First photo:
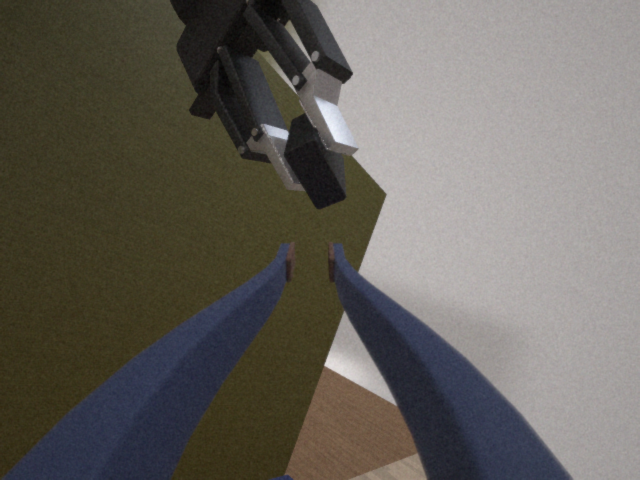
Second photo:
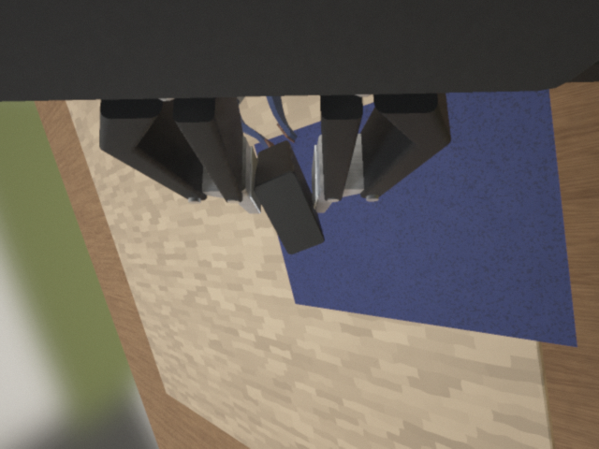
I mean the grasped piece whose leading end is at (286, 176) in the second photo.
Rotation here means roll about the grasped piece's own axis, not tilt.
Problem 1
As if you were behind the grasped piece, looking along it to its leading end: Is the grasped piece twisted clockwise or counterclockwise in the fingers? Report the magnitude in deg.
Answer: counterclockwise, 22 degrees
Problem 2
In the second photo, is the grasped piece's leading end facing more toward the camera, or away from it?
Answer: away
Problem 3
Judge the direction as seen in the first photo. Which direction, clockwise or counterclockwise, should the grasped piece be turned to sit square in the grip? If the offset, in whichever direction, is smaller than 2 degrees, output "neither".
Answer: counterclockwise
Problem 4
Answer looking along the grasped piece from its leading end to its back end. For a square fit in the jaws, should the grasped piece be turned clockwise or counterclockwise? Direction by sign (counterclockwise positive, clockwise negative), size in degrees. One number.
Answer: 22
